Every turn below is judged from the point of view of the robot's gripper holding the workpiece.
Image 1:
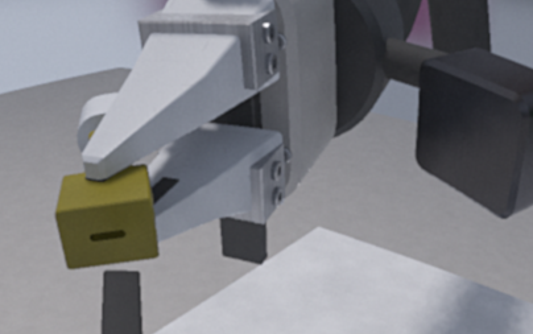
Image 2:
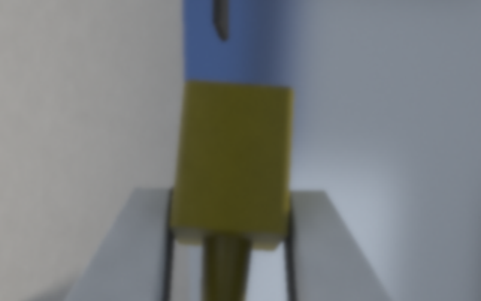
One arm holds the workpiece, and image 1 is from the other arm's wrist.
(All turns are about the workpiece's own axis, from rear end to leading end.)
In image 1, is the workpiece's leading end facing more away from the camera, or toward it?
Toward

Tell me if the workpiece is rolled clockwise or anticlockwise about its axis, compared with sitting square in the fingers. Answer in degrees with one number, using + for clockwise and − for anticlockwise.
0
